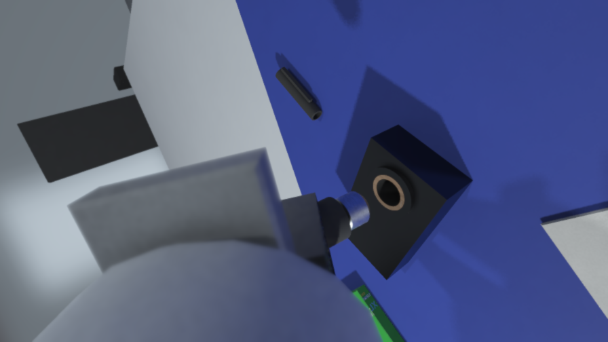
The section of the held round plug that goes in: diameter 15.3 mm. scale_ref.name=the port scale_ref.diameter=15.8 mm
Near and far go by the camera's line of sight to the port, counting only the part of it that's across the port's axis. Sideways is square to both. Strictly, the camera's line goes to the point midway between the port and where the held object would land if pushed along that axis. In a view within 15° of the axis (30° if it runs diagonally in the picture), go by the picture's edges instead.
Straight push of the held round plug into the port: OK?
Not yet. Swing the held round plug's back end 4° toward the bottom of the picture and 5° nearer to the camera, pivoting on its tip. Move the held round plug 1.7 mm toward the bottom of the picture and 12.8 mm further from the camera. Then push it straight in.
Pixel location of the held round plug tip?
(361, 205)
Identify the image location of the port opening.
(388, 192)
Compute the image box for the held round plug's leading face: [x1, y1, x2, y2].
[354, 194, 369, 215]
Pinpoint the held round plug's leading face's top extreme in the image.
(356, 194)
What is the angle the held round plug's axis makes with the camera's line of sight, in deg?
59
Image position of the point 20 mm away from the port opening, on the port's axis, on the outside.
(361, 209)
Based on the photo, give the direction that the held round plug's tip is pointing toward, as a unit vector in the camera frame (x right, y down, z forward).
[0.85, -0.35, 0.40]
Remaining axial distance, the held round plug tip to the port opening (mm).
27.6 mm
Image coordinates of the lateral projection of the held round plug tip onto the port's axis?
(350, 216)
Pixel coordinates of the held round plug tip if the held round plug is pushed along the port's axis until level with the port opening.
(400, 180)
